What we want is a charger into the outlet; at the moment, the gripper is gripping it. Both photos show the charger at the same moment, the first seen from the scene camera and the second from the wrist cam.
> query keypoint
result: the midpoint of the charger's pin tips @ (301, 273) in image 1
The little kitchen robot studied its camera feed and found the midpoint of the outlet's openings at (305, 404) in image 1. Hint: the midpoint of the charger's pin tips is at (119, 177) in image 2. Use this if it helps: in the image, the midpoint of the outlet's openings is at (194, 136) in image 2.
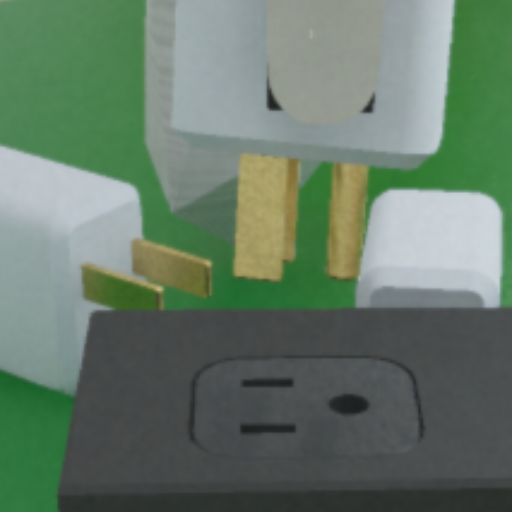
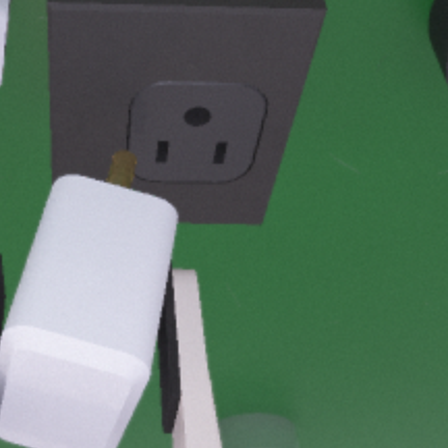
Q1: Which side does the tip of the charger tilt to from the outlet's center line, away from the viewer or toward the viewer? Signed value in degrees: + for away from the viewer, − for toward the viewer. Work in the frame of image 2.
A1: 6
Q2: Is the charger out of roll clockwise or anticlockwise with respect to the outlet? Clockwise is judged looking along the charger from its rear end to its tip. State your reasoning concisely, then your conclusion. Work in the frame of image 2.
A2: Across its tip, its midline runs from (86, 168) to (152, 187)
Matched to the outlet, that would run from (85, 171) to (153, 183)
So it's rolled about 9° clockwise
=> clockwise
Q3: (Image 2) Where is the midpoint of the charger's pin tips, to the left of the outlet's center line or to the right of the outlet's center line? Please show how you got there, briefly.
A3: Tip at (119, 177), outlet at (194, 136)
Gap along the axis ≈ 12.0 mm
Pushed straight in, it lands at (118, 135)
Its miss has a component of 75.2 px to the left
Scale that way ≈ 4.68 px/mm
Offset = 75.2 / 4.68 = 16.1 mm
=> left
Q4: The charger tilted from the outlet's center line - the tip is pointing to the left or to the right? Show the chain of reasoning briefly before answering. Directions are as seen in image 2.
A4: Tip at (119, 177)
50 mm back along its center line: (64, 390)
If it were straight, that would be at (123, 407)
The difference has a component of 56.8 px to the left
At about 6.12 px/mm, that's 56.8 / 6.12 = 9.3 mm
Its rear end leans asin(9.3 / 50) = 11° that way, so its tip points to the right
=> right
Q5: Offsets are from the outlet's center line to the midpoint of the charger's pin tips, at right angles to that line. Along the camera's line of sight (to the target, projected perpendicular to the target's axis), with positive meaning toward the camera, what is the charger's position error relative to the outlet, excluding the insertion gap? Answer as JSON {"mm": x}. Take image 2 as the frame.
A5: {"mm": 1.9}
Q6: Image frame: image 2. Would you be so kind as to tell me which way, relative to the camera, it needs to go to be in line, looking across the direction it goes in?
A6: Away from the camera
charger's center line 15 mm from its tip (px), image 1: (308, 164)
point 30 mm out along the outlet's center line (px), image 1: (304, 195)
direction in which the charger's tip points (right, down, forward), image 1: [-0.09, 0.93, 0.37]
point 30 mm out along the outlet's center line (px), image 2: (205, 250)
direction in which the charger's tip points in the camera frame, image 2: [0.20, -0.70, 0.69]
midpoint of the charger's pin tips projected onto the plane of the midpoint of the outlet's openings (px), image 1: (301, 350)
